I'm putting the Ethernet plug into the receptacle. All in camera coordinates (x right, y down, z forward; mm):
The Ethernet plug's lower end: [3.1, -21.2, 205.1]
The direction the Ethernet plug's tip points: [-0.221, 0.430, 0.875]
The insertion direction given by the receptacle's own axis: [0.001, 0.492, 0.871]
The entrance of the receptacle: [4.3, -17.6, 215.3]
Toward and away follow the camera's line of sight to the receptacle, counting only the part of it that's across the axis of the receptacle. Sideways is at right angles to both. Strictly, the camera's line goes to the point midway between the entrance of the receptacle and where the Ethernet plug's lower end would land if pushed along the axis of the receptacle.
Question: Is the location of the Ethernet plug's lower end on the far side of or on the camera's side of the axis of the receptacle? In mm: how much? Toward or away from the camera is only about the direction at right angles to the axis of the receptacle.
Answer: 1.9 mm to the camera's side
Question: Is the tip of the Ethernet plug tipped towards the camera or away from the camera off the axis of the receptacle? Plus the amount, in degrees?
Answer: 3° away
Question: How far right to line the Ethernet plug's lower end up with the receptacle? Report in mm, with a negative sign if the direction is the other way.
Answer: 1.1
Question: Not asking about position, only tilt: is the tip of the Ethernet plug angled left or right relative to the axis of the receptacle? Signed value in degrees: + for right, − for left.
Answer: -13
